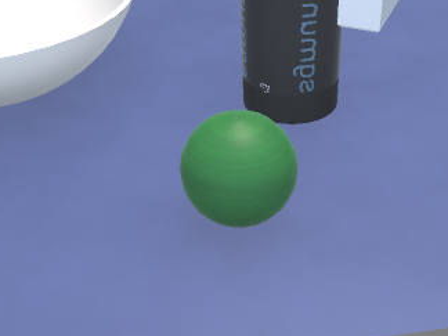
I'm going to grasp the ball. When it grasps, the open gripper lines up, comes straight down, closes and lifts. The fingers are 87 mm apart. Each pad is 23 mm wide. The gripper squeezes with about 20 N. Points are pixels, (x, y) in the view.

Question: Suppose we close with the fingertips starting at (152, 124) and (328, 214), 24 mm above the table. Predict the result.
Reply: It's held firmly, and lifts cleanly.
